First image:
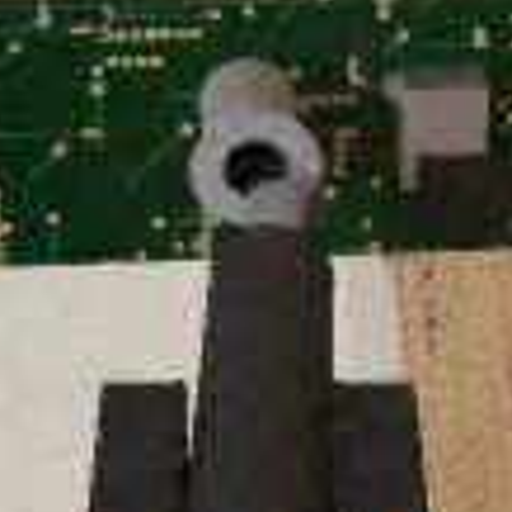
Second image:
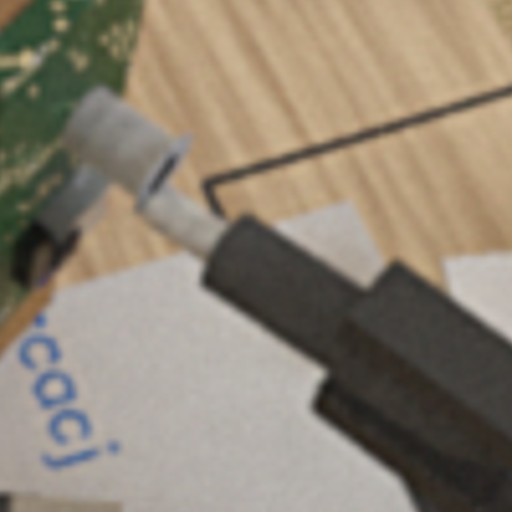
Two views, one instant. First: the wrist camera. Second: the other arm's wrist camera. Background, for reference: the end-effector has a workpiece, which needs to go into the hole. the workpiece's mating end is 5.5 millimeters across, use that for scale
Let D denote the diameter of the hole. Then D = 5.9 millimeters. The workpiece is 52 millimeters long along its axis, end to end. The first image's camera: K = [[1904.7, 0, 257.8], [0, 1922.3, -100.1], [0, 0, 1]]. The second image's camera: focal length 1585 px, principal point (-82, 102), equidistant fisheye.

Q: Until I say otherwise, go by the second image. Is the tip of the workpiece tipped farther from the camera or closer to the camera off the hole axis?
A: farther
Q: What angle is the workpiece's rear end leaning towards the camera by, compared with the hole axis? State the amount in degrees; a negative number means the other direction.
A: 6.7
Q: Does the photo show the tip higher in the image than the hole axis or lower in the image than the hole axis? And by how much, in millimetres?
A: 3.4 mm lower
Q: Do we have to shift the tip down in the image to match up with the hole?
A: no
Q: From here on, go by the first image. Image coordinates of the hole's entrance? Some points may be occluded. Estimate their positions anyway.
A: (255, 168)
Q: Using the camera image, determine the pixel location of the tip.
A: (276, 200)
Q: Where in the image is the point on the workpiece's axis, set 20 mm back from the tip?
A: (267, 345)
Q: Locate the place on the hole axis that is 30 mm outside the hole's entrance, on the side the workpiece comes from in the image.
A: (285, 384)
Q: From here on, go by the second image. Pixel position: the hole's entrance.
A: (162, 173)
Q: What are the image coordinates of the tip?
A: (150, 200)
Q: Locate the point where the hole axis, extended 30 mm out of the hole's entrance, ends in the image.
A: (370, 320)
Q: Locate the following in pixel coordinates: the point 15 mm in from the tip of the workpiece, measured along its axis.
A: (253, 268)
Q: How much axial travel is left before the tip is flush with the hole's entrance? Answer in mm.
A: 0.7 mm
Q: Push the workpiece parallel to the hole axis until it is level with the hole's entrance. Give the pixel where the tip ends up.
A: (146, 197)
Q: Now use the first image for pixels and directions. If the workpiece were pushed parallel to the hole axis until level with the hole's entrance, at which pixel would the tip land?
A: (276, 196)
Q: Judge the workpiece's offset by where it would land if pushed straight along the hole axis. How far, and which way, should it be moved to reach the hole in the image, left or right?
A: 1.4 mm left
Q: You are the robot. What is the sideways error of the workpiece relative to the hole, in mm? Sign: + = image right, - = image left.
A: +1.4 mm
